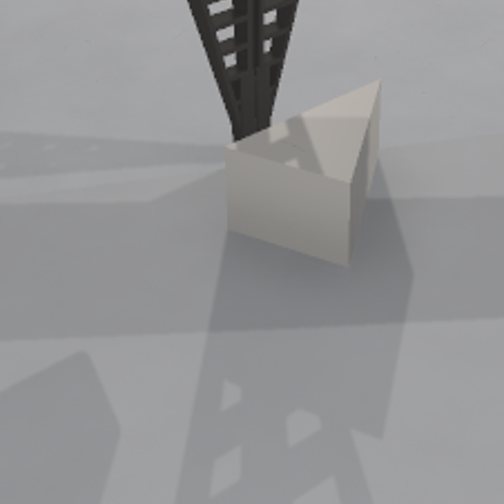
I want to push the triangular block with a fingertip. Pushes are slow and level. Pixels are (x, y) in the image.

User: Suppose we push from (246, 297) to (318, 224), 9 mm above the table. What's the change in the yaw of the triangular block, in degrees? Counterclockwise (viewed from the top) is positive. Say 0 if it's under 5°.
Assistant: 18
